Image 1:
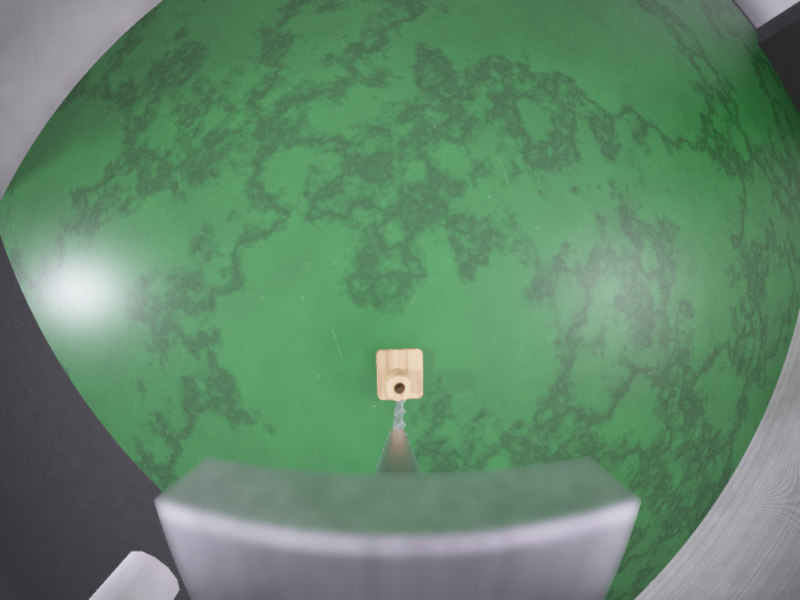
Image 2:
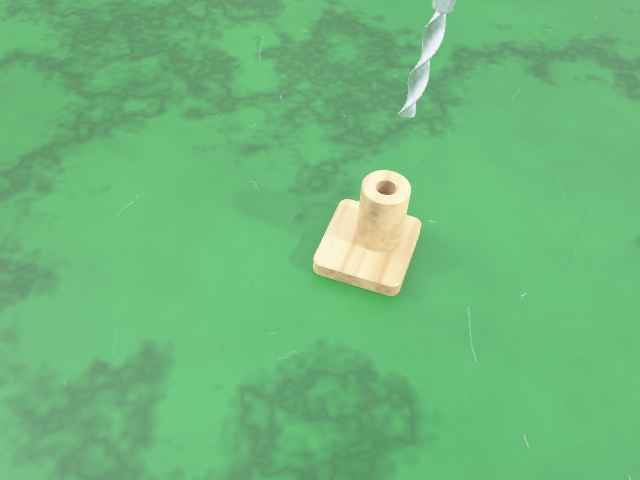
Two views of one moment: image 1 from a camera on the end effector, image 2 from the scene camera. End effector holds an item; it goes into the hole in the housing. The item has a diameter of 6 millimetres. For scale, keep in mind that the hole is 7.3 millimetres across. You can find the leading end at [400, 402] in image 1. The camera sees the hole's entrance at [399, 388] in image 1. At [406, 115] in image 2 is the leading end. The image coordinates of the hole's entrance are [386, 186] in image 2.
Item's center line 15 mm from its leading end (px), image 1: [399, 414]
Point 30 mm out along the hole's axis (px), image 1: [405, 402]
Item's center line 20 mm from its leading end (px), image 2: [425, 58]
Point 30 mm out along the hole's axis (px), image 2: [397, 116]
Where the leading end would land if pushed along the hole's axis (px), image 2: [393, 188]
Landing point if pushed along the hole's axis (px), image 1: [395, 388]
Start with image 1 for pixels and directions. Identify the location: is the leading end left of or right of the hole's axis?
Left
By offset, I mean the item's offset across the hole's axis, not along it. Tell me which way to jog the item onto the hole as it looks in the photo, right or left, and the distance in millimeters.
Right, 2.5 millimeters
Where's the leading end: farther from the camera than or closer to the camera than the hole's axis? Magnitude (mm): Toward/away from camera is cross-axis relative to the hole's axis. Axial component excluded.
1.2 mm closer
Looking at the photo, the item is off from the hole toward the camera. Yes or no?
Yes
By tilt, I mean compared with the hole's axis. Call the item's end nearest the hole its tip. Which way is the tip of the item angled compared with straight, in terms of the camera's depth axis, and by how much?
Toward the camera, 3.6°
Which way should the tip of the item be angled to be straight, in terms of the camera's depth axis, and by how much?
Away from the camera, 3.6°
